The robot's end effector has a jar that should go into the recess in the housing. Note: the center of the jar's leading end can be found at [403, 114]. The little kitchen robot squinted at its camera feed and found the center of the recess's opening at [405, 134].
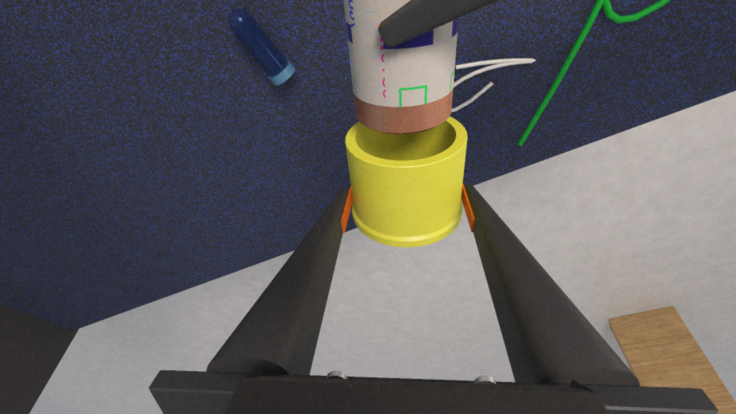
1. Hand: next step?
It's lined up and straight, so push it straight in.
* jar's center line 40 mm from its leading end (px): [401, 23]
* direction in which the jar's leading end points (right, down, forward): [0.08, 0.77, 0.63]
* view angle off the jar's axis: 65°
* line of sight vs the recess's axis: 62°
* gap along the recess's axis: 10.7 mm
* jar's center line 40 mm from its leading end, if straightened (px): [401, 23]
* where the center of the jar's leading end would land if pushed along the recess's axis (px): [403, 134]
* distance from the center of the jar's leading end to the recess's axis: 0.8 mm
